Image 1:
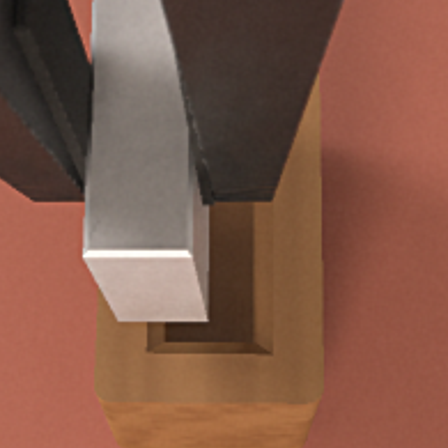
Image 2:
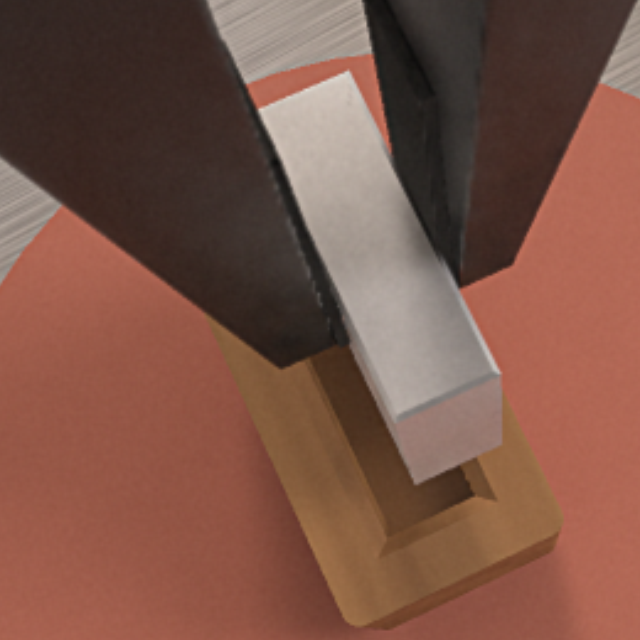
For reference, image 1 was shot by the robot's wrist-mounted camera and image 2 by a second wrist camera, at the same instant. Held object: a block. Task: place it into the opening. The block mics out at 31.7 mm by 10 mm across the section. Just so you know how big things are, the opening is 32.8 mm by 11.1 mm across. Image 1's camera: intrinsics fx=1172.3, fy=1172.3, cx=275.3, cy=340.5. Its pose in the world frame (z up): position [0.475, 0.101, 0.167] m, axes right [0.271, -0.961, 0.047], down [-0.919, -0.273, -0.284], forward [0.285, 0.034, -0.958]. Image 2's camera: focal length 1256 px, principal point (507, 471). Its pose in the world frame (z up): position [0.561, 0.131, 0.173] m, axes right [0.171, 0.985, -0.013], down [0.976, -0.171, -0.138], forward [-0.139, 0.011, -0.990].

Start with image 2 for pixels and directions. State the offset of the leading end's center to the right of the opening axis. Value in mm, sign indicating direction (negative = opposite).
4.0

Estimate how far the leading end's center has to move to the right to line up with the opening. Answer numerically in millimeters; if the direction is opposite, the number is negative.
-4.0

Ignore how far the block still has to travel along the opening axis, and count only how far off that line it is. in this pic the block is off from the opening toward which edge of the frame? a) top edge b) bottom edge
a

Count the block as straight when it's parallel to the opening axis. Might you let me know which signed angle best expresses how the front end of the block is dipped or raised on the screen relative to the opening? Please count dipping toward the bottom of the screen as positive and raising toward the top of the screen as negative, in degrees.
+5°

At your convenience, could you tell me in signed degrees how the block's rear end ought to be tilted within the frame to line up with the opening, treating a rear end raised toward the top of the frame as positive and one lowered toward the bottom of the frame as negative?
-5°
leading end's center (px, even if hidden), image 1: (166, 188)
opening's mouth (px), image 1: (212, 210)
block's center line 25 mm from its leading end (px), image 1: (142, 96)
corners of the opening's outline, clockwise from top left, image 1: (170, 89), (257, 91), (256, 338), (163, 337)
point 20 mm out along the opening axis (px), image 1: (211, 137)
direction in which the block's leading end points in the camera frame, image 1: [0.00, 0.22, 0.98]
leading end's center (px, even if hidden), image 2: (396, 335)
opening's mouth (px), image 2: (368, 386)
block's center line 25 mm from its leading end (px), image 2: (371, 242)
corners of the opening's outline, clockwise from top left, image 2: (265, 281), (352, 240), (474, 493), (385, 536)
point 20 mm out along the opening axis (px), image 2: (343, 344)
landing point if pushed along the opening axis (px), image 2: (404, 355)
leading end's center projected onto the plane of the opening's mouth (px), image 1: (169, 220)

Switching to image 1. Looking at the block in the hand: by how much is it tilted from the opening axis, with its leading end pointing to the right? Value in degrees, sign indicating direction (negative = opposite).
3
